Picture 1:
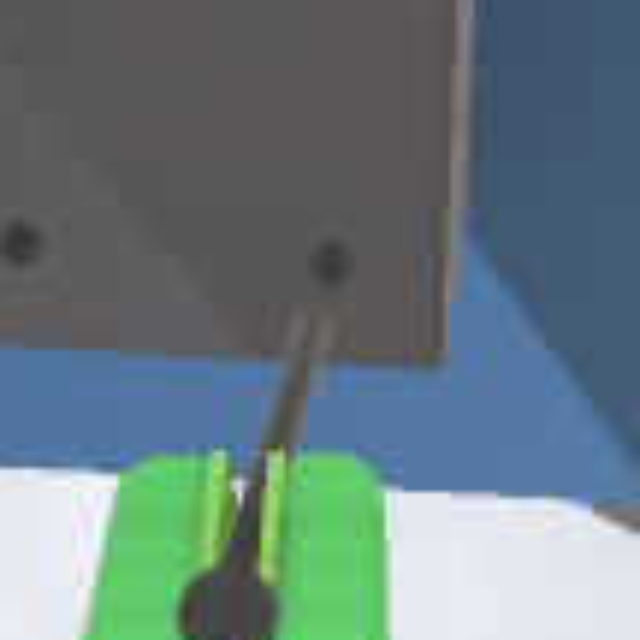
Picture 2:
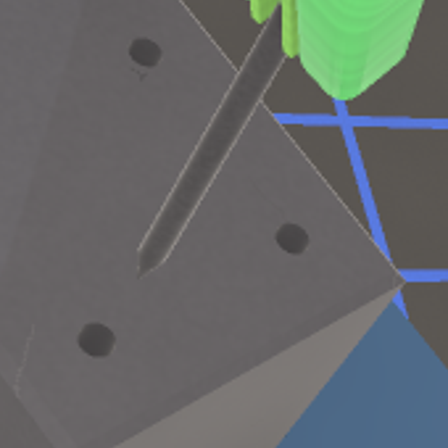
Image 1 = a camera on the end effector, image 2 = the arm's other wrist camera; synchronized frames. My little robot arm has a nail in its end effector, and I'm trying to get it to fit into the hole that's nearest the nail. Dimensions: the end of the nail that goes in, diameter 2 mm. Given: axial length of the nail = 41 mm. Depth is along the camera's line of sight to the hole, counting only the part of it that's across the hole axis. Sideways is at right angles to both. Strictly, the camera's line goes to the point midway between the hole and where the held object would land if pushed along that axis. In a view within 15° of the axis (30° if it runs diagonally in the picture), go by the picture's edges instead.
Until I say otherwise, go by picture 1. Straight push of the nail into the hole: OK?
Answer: Yes. It's lined up and straight, so slide it straight in.

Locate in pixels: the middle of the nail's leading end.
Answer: (318, 306)

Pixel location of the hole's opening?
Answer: (330, 262)

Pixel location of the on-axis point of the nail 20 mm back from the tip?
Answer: (280, 435)

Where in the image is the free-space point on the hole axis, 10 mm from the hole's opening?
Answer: (314, 316)

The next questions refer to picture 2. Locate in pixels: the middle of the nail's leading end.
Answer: (139, 276)

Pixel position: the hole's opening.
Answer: (96, 340)

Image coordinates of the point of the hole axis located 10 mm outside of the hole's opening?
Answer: (137, 270)

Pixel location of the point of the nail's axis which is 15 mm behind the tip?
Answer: (208, 157)

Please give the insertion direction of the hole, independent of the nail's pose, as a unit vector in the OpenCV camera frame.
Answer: [-0.40, 0.52, 0.75]

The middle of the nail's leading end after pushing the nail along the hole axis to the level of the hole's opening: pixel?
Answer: (102, 339)

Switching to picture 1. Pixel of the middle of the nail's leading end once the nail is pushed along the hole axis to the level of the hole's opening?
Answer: (333, 257)
